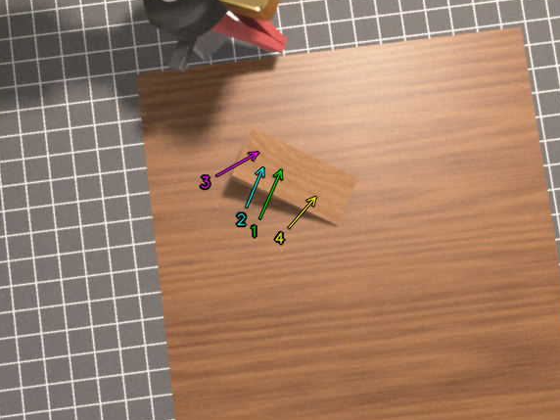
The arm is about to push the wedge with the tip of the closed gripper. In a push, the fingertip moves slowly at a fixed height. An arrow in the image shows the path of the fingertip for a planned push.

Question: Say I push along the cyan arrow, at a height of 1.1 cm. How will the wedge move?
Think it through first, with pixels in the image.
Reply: The push goes from (246, 207) to (262, 168).
In the image, it goes mostly up.
The center of mass is at (280, 171).
The push's line passes left of the center of mass.
Pushing up, left of the center of mass, turns it clockwise.
Answer: It slides, and turns clockwise by about 25° (seen from above).
